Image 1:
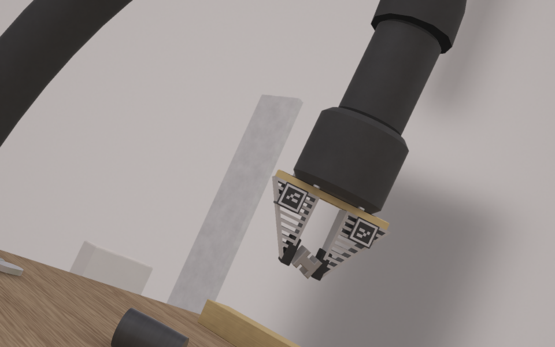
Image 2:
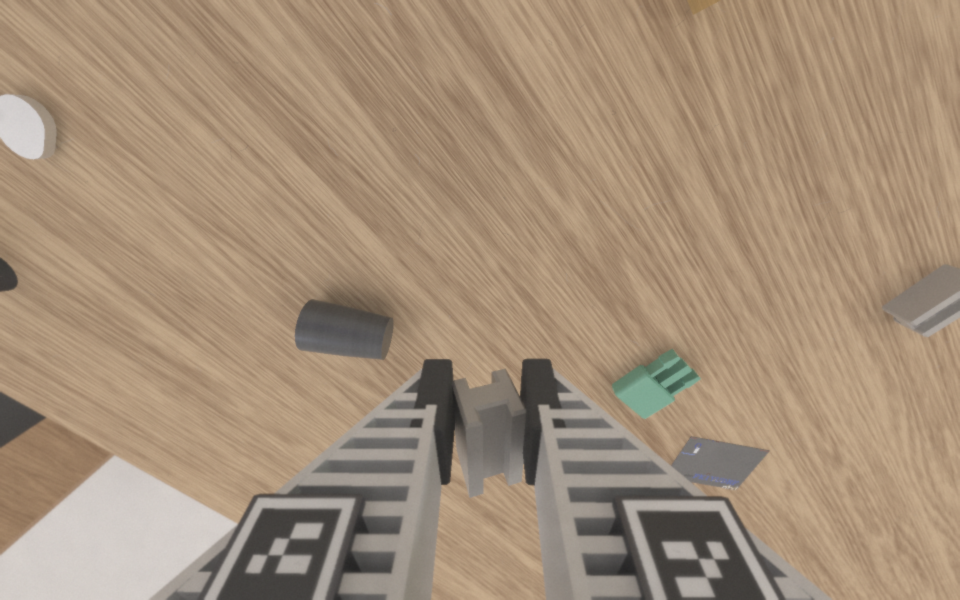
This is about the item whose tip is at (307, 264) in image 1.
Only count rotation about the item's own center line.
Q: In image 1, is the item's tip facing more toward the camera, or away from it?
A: toward
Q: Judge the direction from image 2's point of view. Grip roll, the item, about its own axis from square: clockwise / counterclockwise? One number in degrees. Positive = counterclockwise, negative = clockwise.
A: 17.5
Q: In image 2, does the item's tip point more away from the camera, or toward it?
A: away
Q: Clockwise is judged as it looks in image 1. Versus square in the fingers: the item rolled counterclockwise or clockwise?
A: clockwise
